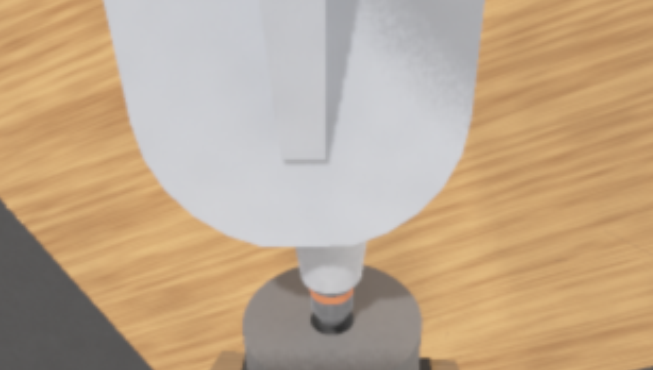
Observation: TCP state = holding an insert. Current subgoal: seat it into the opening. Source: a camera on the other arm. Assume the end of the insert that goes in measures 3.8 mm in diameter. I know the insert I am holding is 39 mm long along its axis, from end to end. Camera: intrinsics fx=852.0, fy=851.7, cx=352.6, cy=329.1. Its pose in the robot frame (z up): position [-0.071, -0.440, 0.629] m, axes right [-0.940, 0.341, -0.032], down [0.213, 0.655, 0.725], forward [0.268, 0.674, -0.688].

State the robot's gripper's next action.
It's lined up and straight, so push it straight in.

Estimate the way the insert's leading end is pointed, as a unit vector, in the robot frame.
[0.34, 0.94, 0.02]

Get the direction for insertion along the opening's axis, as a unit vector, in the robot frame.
[0.34, 0.94, 0.02]
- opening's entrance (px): (332, 319)
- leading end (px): (332, 318)
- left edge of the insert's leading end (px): (320, 318)
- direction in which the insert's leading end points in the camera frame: [0.00, 0.71, 0.71]

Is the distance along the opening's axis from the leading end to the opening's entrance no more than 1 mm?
yes
